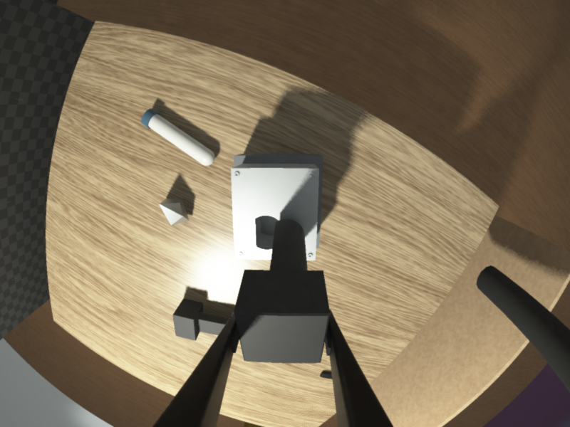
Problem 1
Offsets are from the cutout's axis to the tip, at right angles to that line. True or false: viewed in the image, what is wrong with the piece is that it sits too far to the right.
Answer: True
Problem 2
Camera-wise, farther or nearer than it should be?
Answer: Nearer
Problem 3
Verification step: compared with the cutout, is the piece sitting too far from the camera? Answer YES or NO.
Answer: NO
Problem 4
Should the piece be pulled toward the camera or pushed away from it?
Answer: pushed
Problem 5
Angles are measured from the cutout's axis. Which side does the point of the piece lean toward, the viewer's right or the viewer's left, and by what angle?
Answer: The viewer's left, 2°
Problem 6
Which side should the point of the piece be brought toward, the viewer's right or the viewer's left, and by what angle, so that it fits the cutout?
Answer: The viewer's right, 2°
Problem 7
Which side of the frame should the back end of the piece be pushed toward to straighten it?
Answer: Left
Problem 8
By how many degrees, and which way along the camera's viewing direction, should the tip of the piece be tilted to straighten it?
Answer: 9° away from the camera
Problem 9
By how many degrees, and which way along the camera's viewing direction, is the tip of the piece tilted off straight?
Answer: 9° toward the camera
